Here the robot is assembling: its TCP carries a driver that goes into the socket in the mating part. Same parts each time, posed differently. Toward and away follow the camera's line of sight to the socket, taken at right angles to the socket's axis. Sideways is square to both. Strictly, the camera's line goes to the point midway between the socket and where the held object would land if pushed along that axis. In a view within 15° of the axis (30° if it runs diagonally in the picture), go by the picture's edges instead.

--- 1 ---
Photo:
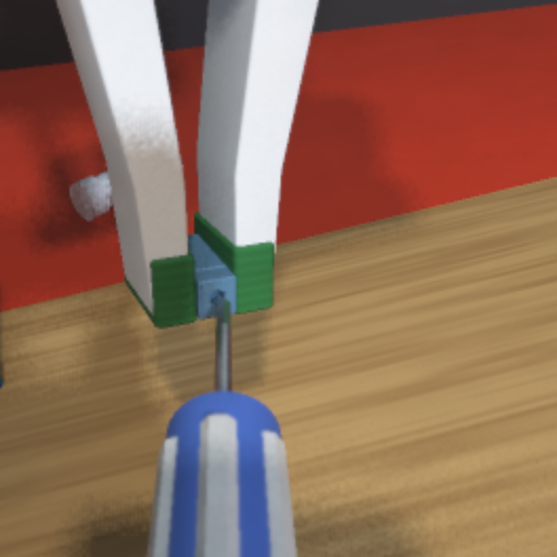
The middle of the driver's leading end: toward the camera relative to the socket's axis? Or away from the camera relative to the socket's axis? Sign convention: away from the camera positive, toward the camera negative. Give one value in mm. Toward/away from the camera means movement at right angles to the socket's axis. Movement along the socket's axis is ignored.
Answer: -0.1

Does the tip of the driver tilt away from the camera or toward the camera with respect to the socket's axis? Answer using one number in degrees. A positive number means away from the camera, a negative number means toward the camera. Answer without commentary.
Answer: 12.5
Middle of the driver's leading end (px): (223, 305)
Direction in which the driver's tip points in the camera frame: [0.00, -0.56, 0.83]

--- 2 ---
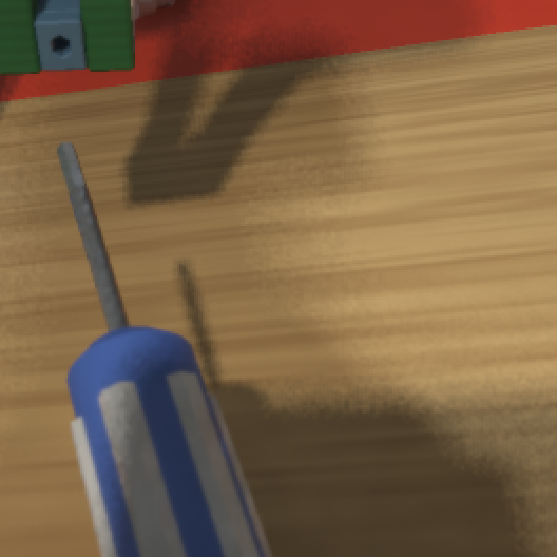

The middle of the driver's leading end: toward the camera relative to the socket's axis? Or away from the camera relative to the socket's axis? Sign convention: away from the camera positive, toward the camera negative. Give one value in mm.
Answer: 6.3

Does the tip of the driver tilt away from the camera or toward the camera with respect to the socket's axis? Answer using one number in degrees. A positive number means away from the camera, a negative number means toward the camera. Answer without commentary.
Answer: -13.8
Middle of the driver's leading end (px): (65, 148)
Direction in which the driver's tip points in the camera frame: [-0.30, -0.83, 0.46]

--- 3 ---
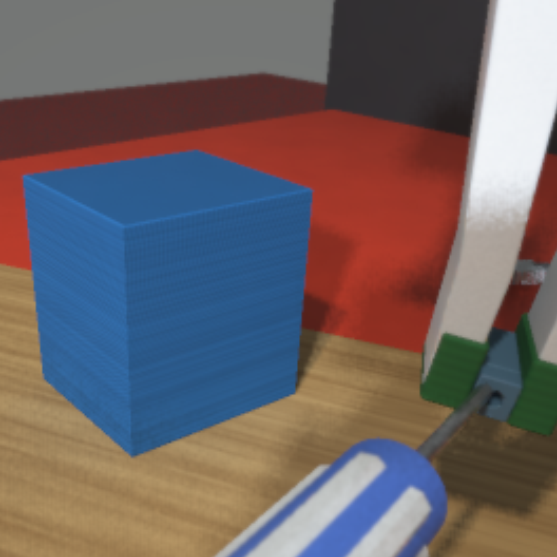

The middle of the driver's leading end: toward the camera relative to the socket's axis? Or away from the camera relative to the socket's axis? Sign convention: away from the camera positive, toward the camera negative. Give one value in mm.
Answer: -2.5

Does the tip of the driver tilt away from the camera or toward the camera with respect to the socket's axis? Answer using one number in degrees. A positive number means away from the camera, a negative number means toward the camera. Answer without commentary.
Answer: 9.1
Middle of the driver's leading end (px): (485, 390)
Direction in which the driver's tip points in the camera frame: [0.58, -0.35, 0.74]

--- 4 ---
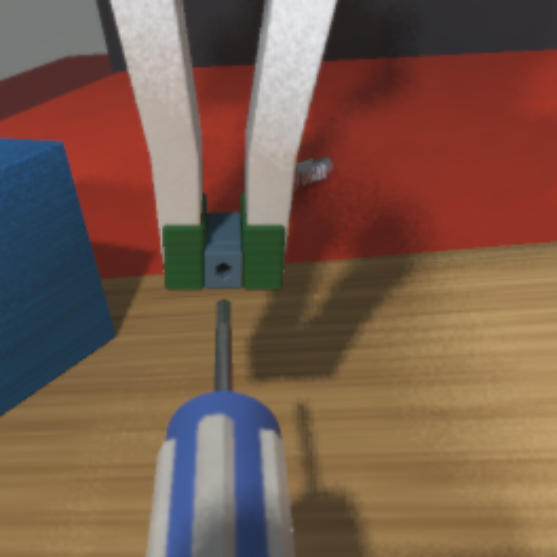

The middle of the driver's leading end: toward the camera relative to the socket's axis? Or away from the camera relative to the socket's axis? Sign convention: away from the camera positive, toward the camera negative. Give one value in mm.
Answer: 0.0

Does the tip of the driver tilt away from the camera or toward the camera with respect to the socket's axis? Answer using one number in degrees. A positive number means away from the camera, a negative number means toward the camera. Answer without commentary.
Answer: 0.0
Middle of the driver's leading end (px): (223, 305)
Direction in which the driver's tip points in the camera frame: [0.00, -0.56, 0.83]
